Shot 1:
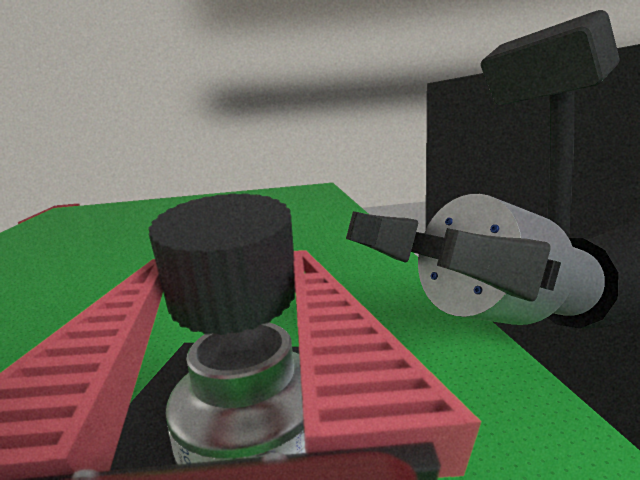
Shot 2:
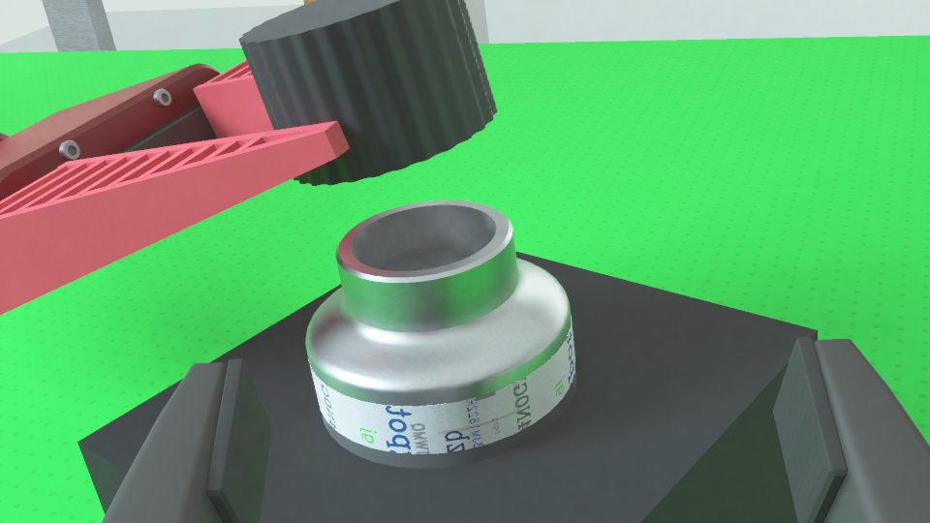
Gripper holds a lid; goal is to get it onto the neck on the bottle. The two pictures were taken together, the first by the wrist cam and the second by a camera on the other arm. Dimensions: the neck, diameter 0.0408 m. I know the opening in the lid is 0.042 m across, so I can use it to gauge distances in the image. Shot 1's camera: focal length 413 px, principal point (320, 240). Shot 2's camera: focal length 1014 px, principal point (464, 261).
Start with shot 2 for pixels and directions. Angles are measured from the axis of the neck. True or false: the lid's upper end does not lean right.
true
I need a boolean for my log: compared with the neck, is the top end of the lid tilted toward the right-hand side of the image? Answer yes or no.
no
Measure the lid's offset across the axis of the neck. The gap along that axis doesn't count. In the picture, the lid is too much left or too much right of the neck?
Too much left
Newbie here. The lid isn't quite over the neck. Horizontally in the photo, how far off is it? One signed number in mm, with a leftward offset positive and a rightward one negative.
+2.9 mm
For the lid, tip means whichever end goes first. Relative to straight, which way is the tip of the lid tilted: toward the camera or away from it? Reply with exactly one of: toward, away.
toward
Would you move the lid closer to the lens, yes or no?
Yes
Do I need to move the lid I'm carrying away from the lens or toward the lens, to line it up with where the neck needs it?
I need to move it toward the lens.
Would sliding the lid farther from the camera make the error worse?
Yes
